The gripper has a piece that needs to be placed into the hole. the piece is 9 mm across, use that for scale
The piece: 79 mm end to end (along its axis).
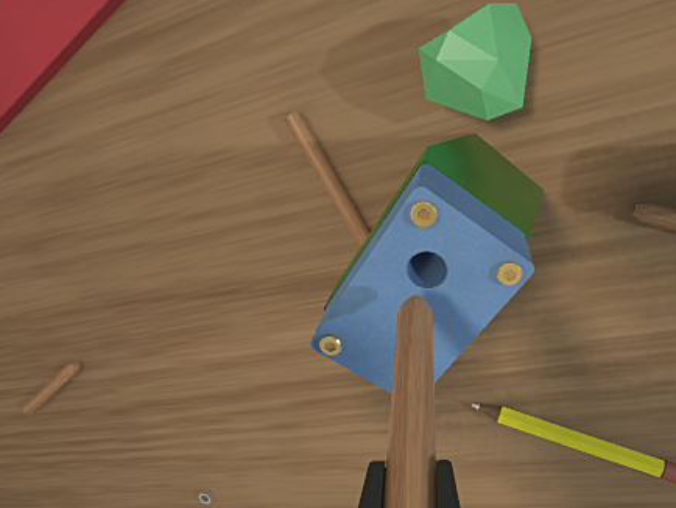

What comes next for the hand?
Swing the piece's tail end 4.3 degrees left and 5.4 degrees closer to the camera, pivoting on its leading end. Shift the piece 1.8 mm right and 4.6 mm closer to the camera. Then guide it straight in.
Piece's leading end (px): (415, 302)
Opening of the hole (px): (426, 271)
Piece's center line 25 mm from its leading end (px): (413, 366)
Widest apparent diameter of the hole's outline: 40 px
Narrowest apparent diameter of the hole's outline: 36 px
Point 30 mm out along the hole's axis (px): (418, 328)
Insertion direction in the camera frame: [0.05, -0.54, 0.84]
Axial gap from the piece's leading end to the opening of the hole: 10.2 mm
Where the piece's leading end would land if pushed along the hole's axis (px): (418, 285)
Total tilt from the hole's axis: 6.9 degrees
